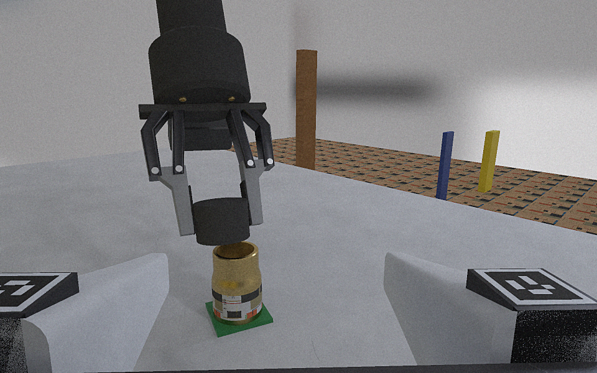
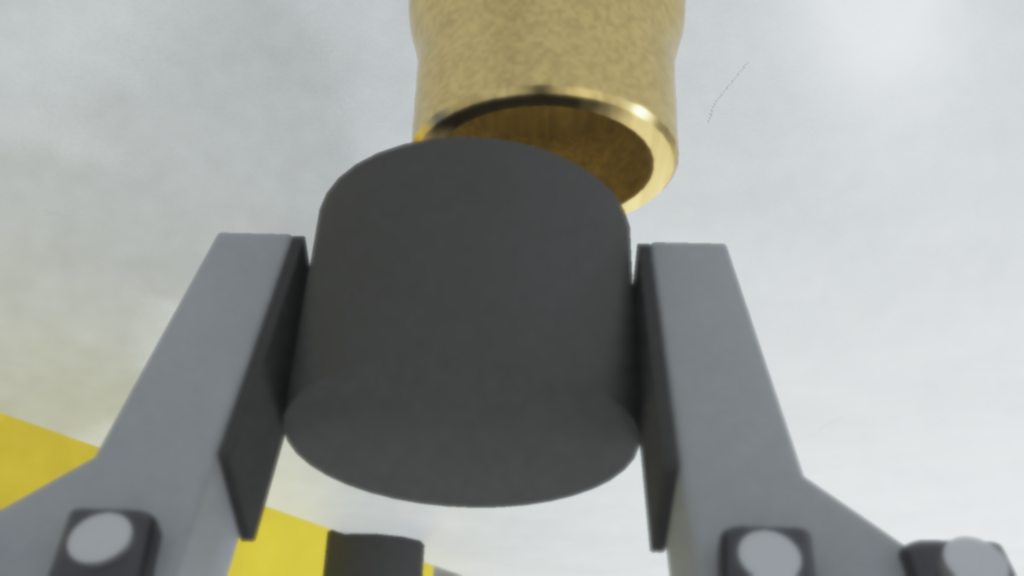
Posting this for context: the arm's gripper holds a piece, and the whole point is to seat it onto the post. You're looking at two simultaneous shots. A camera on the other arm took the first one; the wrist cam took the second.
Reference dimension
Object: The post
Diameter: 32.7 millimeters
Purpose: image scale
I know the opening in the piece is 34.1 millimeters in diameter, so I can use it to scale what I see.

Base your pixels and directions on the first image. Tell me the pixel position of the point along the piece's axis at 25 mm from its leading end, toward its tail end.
[220, 203]
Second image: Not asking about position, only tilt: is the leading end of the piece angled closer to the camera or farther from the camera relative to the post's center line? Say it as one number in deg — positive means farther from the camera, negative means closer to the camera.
9
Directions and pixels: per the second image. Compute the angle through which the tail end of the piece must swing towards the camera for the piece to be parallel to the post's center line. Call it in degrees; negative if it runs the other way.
-9
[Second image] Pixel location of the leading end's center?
[474, 240]
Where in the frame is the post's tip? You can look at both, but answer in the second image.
[544, 169]
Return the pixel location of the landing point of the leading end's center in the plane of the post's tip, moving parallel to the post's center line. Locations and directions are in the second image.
[478, 167]
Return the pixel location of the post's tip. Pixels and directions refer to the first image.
[235, 249]
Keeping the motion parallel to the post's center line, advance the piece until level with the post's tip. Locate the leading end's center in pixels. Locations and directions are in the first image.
[224, 251]
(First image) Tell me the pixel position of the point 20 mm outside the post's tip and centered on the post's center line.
[234, 223]
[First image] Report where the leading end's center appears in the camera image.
[223, 238]
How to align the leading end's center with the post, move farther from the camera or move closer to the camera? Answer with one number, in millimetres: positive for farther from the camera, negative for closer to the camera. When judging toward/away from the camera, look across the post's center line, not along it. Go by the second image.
-0.2
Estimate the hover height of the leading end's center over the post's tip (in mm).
10.0 mm
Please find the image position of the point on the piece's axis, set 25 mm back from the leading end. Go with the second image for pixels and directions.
[462, 433]
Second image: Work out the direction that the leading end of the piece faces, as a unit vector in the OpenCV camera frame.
[0.03, -0.84, 0.54]
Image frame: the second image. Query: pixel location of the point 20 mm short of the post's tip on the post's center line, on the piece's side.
[541, 320]
